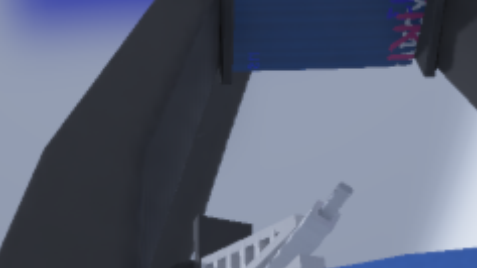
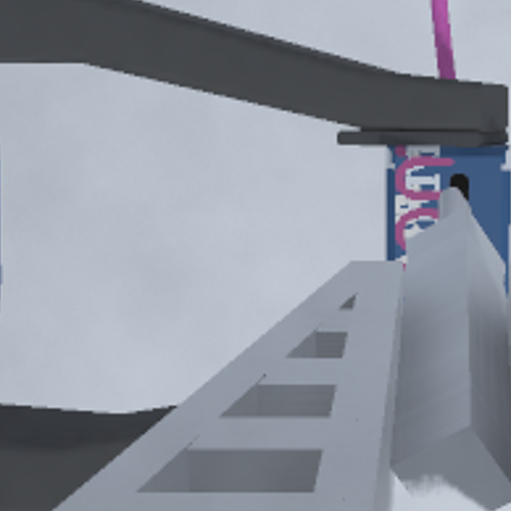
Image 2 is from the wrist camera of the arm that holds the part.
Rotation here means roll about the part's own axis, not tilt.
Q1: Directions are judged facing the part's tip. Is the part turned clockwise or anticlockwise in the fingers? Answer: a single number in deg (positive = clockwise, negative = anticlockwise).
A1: 31

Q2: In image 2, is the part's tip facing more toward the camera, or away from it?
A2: away

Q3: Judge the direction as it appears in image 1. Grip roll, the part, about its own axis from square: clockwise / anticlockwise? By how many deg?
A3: 31° clockwise

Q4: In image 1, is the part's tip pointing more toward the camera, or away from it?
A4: toward

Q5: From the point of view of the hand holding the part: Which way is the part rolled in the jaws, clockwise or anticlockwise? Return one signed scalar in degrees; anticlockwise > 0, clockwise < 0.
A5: 31

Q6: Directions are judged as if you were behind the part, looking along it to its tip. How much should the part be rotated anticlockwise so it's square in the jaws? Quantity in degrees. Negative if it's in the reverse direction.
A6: -31
